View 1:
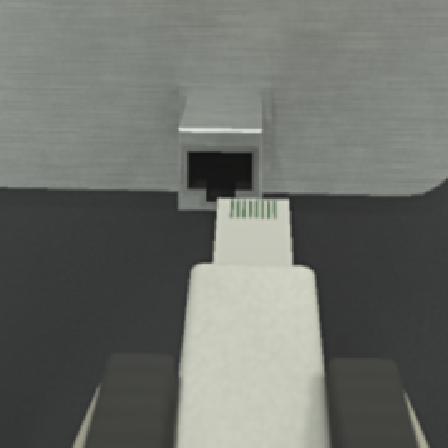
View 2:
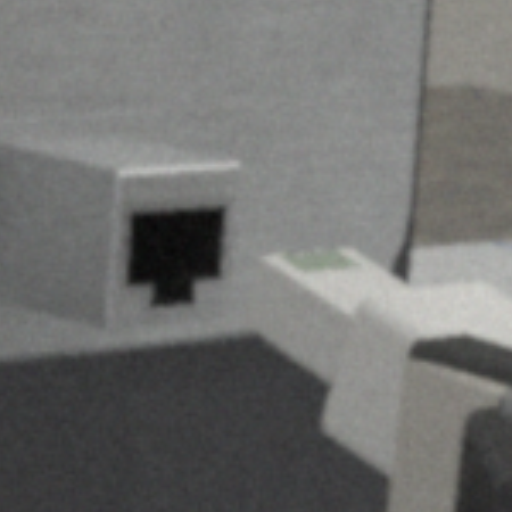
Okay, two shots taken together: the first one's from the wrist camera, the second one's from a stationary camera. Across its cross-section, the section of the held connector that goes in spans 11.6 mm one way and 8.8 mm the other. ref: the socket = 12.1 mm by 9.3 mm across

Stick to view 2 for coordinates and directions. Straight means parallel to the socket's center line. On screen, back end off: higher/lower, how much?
Lower, 15.1°
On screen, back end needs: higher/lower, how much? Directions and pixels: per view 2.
Higher, 15.1°
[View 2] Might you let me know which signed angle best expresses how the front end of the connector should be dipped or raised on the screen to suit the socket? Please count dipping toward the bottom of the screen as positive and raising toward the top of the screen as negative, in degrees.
+15.1°
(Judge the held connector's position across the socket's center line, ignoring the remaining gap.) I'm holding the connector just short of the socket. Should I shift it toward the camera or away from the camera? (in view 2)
I should shift it toward the camera.
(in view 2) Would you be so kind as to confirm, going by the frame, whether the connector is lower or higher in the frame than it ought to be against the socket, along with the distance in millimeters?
Lower, 0.7 mm
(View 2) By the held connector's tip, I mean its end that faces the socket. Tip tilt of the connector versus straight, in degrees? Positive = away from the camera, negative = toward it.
-3.7°
